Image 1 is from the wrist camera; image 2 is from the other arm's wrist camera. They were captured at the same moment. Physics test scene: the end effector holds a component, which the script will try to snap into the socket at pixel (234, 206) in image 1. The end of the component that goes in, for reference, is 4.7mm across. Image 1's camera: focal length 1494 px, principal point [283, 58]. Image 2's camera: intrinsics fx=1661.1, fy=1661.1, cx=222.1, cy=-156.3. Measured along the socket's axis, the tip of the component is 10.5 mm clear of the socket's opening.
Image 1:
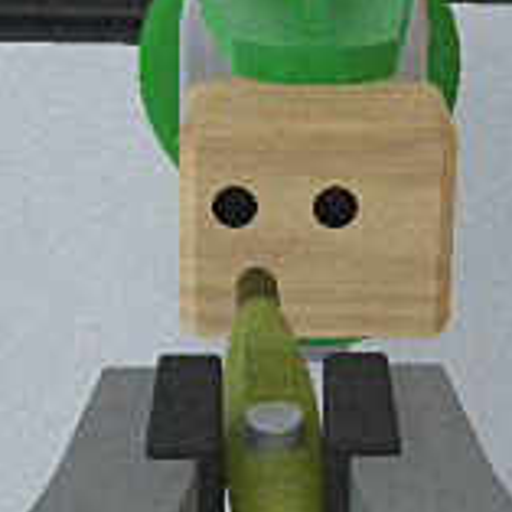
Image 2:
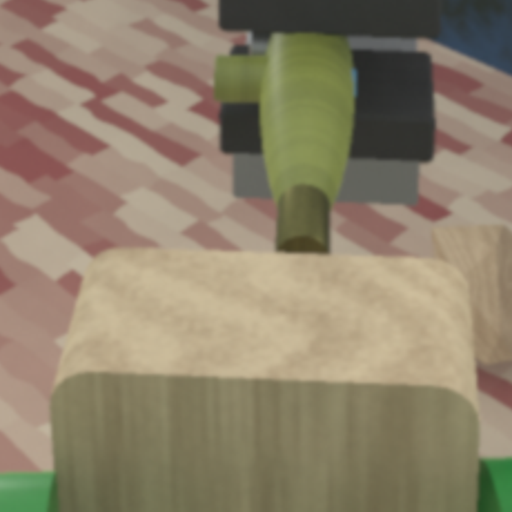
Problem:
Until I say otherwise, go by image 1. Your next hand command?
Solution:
Swing the component's rear end 2.6 degrees to the left, pivoting on its tip. Move the component 2.7 mm to the left and 5.0 mm nearer to the camera. Then slide it straight in.
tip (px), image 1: [256, 286]
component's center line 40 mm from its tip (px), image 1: [275, 479]
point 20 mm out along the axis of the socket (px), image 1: [230, 281]
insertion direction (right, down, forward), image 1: [-0.01, -0.29, 0.96]
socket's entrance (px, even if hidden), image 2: [229, 308]
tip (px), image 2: [302, 259]
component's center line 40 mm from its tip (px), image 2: [308, 48]
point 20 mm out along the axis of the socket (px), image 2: [248, 167]
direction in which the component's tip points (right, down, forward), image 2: [-0.06, 0.31, -0.95]
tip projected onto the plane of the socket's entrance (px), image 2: [296, 340]
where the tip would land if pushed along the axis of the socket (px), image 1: [256, 247]

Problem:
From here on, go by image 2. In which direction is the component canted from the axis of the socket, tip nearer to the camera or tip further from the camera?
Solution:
nearer

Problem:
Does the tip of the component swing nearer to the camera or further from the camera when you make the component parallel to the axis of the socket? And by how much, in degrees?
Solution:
further, 2.8 degrees

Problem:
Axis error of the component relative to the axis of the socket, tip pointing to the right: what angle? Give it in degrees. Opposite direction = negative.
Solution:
1.3
